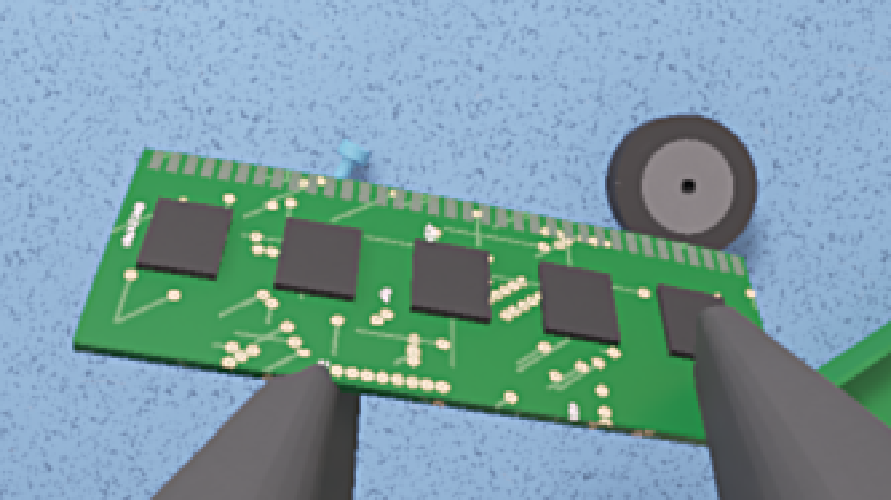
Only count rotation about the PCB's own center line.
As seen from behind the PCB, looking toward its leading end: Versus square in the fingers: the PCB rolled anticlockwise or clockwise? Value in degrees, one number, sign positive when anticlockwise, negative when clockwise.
-18
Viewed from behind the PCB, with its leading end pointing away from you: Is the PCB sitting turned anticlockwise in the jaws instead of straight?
no
